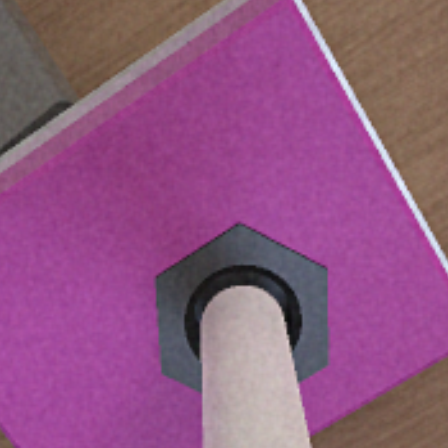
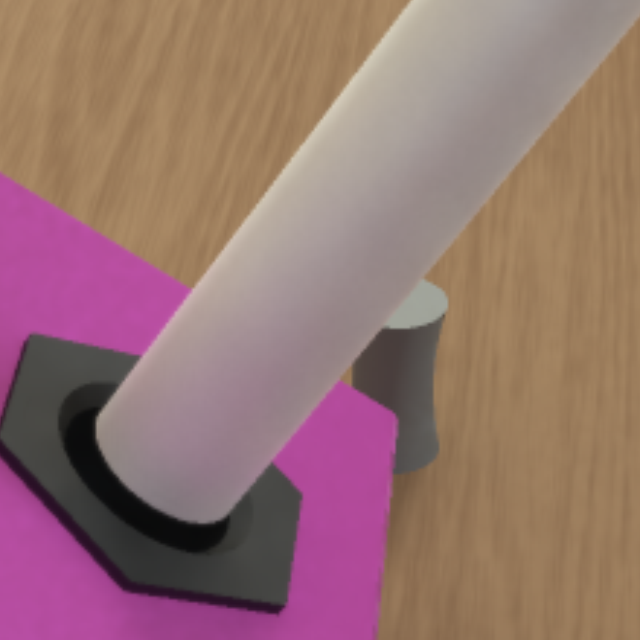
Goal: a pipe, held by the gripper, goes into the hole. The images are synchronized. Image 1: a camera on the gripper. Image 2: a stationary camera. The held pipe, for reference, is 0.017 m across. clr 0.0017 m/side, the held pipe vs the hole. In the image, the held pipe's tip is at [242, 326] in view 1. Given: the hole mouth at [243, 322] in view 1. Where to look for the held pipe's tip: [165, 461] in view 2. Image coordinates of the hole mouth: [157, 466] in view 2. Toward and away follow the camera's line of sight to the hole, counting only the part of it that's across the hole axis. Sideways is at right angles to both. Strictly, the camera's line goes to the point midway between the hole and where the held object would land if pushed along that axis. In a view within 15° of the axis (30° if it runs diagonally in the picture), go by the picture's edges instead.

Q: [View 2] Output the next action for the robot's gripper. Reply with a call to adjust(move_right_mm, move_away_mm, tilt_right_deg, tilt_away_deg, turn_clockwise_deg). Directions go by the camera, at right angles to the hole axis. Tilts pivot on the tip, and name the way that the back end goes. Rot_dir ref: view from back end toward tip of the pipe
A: adjust(-0.3, 0.2, 0, 0, 0)
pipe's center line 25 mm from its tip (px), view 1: [247, 369]
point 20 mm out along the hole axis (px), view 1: [246, 356]
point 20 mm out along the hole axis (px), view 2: [262, 333]
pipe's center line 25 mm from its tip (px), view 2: [299, 291]
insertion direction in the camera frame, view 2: [-0.51, 0.62, 0.60]
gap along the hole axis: 1 mm
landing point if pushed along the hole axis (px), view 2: [159, 469]
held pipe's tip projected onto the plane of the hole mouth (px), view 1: [242, 324]
